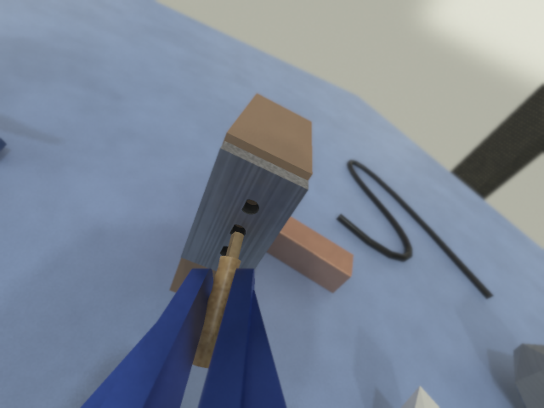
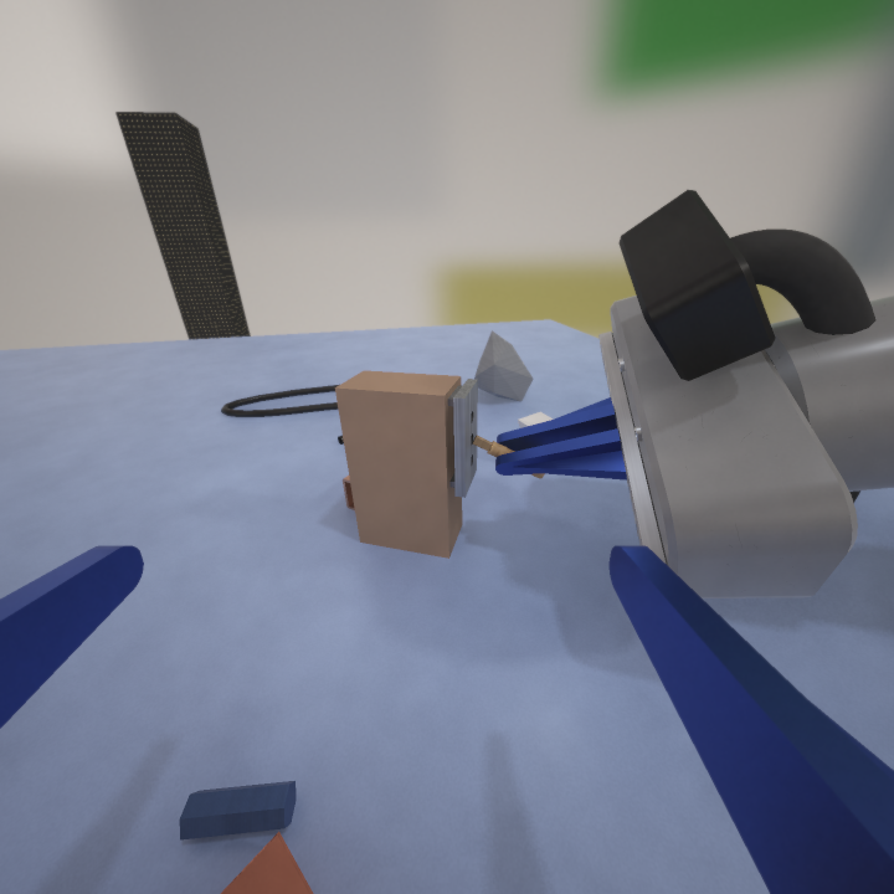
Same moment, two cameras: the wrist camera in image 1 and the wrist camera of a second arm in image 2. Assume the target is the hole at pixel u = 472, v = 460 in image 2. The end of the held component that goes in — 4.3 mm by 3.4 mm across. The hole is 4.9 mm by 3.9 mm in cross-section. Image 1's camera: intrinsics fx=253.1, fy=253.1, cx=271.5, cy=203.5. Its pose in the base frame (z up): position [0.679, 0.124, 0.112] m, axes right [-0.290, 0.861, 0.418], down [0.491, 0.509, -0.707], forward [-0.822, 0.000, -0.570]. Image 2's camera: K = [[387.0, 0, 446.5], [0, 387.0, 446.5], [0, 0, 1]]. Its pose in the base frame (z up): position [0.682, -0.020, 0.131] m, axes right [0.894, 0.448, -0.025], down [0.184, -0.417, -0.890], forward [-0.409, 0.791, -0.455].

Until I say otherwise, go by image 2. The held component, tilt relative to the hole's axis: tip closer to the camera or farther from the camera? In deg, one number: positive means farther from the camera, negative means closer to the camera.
-20

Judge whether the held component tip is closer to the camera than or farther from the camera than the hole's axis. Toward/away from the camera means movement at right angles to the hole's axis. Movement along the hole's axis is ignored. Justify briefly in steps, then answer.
Image 2: tip at (474, 439), hole at (472, 460)
Image 1: tip at (237, 234), hole at (226, 251)
Let g be the gap along the axis, d the offset away from image 2's camera, and s the offset downward in image 2
s ≈ -9.2 mm
In image 2 it looks 0.1 mm out along the axis: 0.98 g + 0.19 d + 0.01 s = 0.1
In image 1 it looks 1.2 mm across the axis (right is positive): 0.84 d - 0.55 s = 1.2
Solving: g = 1.1 mm, d = -4.6 mm
=> closer

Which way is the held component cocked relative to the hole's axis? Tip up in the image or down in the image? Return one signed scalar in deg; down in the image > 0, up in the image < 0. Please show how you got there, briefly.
Tip at (474, 439)
10 mm back along its center line: (495, 449)
If it were straight, that would be at (497, 441)
The difference has a component of 7.8 px down in the image
At about 2.31 px/mm, that's 7.8 / 2.31 = 3.4 mm
Its back end leans asin(3.4 / 10) = 20° that way, so its tip points up in the image
=> -20

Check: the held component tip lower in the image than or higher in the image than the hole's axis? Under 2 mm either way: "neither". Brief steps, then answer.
Tip at (474, 439), hole at (472, 460)
Gap along the axis ≈ 1.1 mm
Pushed straight in, it lands at (472, 439)
Its miss has a component of 20.9 px up in the image
Scale that way ≈ 2.27 px/mm
Offset = 20.9 / 2.27 = 9.2 mm
=> higher
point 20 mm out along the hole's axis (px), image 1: (206, 307)
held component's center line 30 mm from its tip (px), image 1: (207, 346)
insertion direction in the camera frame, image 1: [0.12, -0.58, 0.81]
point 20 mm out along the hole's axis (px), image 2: (517, 465)
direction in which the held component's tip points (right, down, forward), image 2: [-0.90, -0.43, -0.09]
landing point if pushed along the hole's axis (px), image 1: (237, 231)
